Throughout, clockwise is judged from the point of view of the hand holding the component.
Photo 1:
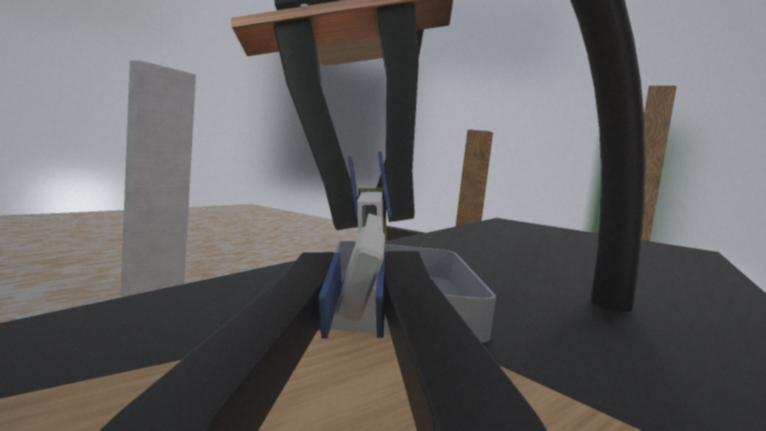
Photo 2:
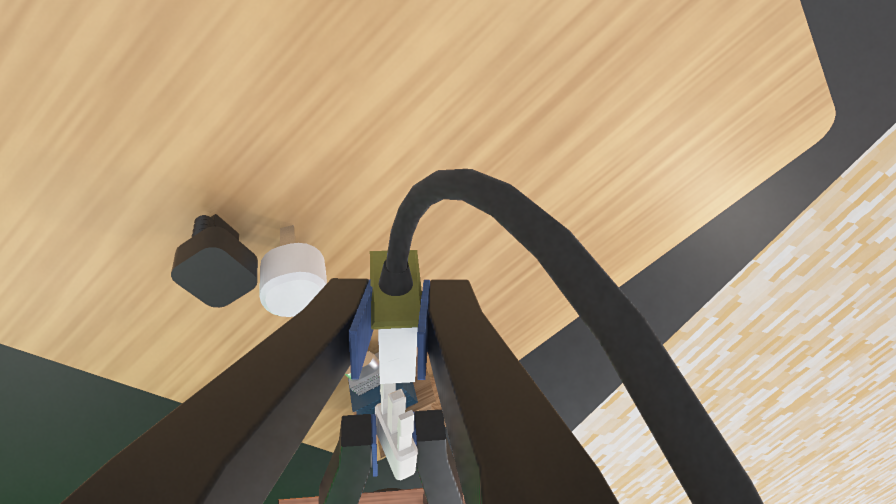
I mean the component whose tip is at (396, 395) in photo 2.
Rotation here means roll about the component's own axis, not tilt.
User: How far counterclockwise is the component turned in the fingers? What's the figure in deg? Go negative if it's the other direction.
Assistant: -20.5
